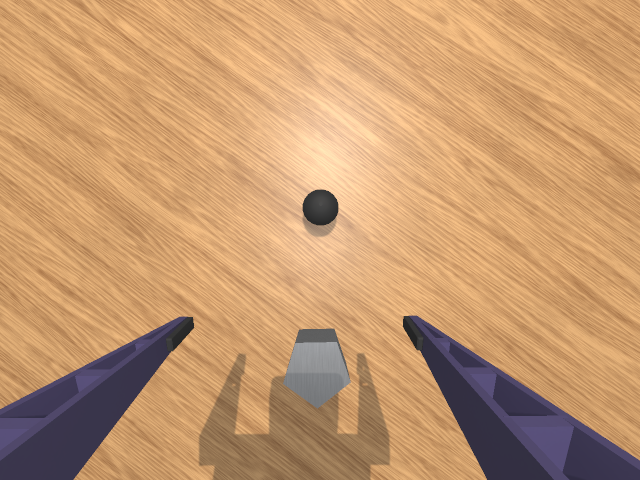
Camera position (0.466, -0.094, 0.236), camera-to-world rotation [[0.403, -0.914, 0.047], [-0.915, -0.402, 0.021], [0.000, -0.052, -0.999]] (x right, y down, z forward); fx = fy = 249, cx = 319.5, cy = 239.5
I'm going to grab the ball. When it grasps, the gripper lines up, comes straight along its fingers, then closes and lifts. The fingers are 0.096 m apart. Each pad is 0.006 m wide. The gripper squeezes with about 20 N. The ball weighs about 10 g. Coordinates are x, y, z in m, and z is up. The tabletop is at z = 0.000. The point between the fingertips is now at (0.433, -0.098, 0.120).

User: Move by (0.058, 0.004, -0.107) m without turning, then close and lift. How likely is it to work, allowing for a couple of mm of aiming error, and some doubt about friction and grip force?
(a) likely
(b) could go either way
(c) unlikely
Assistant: c

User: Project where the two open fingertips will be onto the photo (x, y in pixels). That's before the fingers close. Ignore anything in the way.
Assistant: (277, 227) and (383, 226)

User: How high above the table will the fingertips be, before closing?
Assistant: 0.013 m

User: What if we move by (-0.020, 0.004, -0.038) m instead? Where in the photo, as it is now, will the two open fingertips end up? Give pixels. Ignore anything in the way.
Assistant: (204, 332) and (362, 331)

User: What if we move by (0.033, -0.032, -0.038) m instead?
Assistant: (294, 276) and (450, 275)

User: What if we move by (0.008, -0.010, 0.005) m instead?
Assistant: (216, 317) and (433, 316)

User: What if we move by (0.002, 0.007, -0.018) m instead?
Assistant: (201, 303) and (380, 303)
